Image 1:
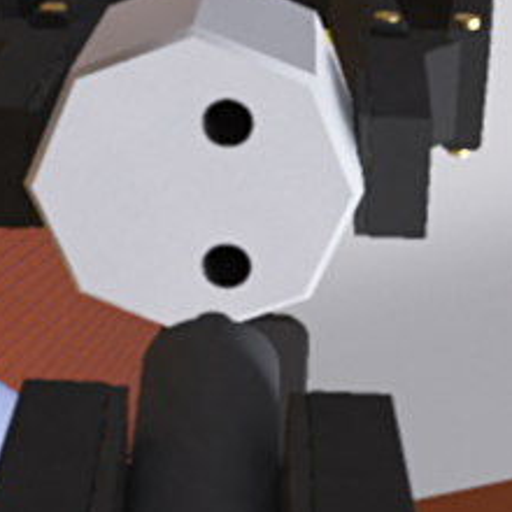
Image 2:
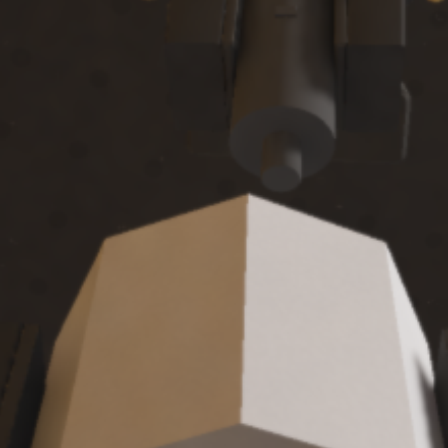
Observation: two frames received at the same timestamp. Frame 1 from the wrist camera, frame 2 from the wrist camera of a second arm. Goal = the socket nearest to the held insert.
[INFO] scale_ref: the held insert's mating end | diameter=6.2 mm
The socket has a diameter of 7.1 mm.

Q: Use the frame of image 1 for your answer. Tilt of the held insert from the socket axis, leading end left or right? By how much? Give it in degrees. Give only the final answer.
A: left, 3°
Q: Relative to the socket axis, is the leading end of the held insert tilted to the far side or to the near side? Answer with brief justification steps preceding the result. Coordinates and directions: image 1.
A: If it were straight, the held insert would be seen about 31° from end-on
It's seen about 42° from end-on
Its tail end leans 42 - 31 = 11° to the far side, so its leading end points to the near side
=> near side
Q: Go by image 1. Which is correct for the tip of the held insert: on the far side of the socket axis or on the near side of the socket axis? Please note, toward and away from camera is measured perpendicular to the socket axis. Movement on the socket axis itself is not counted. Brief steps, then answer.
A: Leading end at (213, 328), socket at (226, 266)
Gap along the axis ≈ 24.7 mm
Pushed straight in, it lands at (226, 240)
Its miss has a component of 25.6 px to the near side
Scale that way ≈ 6.11 px/mm
Offset = 25.6 / 6.11 = 4.2 mm
=> near side
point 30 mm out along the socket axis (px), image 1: (210, 381)
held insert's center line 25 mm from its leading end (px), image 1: (203, 486)
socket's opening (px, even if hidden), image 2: (284, 267)
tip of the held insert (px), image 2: (280, 178)
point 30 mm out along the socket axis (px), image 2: (281, 136)
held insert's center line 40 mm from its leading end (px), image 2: (288, 15)
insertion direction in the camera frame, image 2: [0.05, 0.46, -0.88]
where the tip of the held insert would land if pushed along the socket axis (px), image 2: (282, 292)
